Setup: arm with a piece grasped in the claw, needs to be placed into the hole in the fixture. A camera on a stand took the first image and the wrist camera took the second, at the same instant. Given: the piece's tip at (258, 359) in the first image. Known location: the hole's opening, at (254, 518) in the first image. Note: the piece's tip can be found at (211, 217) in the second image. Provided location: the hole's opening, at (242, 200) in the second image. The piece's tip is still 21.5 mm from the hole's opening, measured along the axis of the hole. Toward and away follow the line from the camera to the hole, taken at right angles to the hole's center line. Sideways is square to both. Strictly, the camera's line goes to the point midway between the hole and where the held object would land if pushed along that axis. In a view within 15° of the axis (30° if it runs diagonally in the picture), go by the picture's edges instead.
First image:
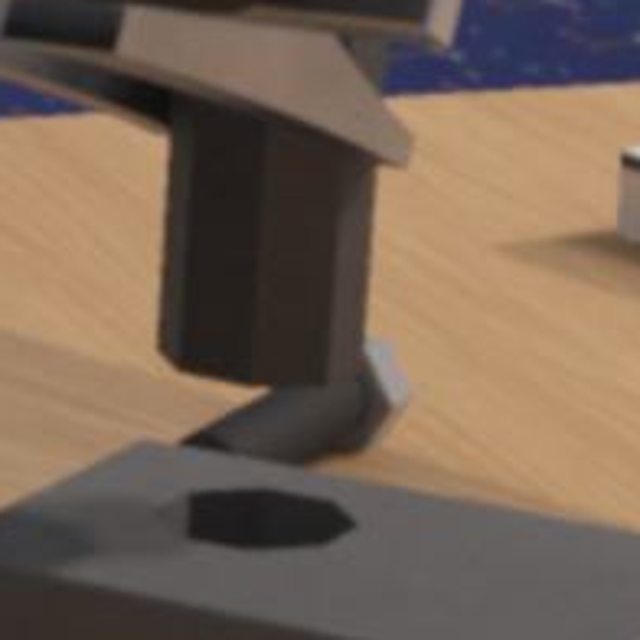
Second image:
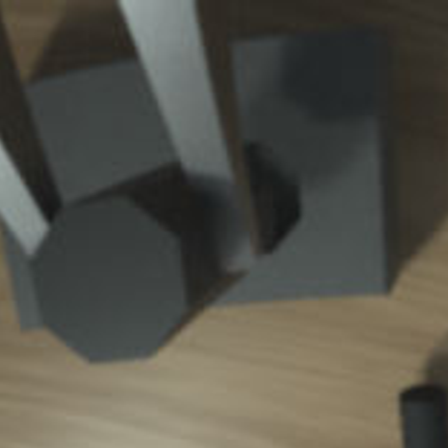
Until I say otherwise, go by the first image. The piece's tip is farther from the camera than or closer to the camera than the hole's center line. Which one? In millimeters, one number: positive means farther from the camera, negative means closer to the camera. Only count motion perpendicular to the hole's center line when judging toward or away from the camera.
-0.1
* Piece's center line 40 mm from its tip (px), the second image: (122, 272)
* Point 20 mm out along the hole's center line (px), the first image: (259, 370)
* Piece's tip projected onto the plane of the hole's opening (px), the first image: (254, 518)
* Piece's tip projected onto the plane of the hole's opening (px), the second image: (243, 199)

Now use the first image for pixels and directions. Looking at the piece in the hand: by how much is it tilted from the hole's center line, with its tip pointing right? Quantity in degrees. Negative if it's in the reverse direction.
-2
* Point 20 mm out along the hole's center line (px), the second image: (213, 217)
